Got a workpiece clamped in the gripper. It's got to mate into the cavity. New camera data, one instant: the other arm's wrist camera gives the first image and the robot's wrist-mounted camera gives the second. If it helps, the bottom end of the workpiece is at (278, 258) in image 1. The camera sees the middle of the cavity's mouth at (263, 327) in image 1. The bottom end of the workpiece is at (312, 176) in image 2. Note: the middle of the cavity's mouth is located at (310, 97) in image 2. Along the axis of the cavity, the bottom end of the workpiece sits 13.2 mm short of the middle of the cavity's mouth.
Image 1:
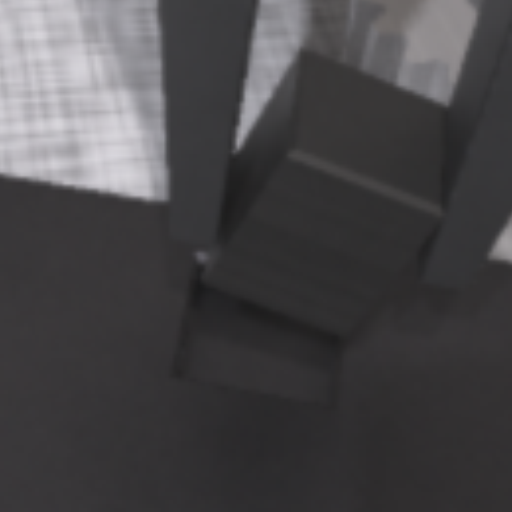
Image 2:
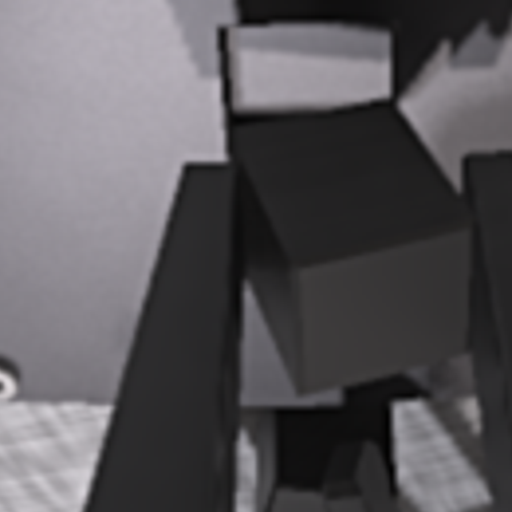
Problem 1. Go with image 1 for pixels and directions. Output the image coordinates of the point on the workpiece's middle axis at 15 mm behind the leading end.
(339, 171)
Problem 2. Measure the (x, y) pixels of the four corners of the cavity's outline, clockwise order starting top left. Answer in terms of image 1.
(200, 257), (344, 283), (331, 402), (177, 373)
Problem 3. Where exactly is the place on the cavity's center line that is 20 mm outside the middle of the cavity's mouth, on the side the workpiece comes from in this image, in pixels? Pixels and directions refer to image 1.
(287, 216)
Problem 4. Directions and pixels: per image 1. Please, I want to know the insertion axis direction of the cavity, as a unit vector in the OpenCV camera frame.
[-0.01, 0.64, 0.77]
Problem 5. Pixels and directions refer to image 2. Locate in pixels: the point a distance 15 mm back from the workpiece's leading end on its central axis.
(360, 266)
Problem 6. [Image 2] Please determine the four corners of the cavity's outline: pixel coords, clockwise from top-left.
(223, 31), (393, 26), (392, 157), (232, 162)
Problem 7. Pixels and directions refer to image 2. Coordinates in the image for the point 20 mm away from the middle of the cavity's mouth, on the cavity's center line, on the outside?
(312, 219)
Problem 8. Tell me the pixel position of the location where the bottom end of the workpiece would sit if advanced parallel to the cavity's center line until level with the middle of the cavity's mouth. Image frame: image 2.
(310, 98)
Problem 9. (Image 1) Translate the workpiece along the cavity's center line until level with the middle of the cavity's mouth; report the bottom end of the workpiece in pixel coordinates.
(263, 328)
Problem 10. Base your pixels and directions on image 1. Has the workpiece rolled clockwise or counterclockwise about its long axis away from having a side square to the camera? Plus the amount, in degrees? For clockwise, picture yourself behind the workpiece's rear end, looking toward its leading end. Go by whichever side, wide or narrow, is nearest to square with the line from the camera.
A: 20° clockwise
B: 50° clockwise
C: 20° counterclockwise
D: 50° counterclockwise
C
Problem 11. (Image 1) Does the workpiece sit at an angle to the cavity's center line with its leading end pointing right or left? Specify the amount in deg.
Left, 17°
